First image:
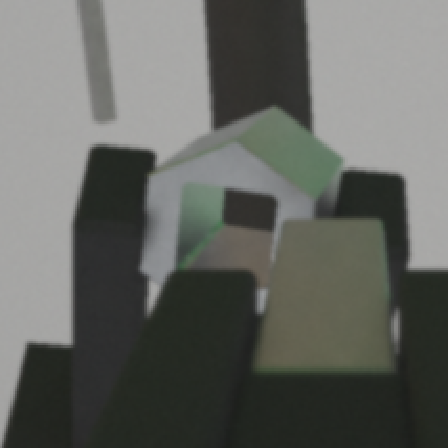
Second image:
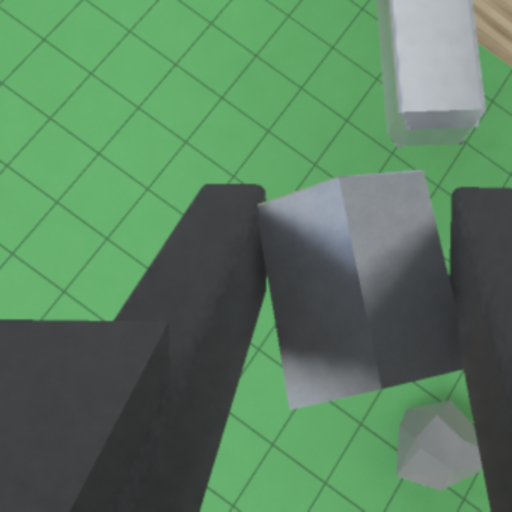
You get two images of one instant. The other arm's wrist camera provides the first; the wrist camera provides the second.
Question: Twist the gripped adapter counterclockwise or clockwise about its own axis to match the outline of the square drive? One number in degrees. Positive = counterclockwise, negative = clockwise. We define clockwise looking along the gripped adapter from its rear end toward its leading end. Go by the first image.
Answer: -7

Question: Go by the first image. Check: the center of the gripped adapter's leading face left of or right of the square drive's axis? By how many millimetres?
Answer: 14 mm left

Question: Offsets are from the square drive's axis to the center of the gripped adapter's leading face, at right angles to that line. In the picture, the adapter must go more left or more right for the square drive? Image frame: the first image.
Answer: More right
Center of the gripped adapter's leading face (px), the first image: [225, 236]
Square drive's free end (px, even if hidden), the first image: [332, 263]
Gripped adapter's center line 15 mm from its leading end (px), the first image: [250, 207]
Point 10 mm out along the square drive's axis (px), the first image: [333, 241]
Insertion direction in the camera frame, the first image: [0.00, 0.15, -0.99]
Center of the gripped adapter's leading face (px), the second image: [341, 196]
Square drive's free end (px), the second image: [436, 137]
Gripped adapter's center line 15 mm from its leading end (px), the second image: [363, 303]
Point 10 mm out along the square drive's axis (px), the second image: [443, 205]
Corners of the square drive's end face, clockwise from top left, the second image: [406, 127], [479, 125], [463, 145], [395, 148]
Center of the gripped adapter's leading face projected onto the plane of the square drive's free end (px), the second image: [338, 143]
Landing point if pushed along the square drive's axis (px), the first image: [219, 253]

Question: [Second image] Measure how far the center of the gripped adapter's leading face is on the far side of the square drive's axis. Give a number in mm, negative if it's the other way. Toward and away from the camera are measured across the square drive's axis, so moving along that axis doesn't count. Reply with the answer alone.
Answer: -1

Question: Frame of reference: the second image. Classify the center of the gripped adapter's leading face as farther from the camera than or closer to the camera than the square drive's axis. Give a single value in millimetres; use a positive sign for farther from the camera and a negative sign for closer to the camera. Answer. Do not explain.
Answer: -1
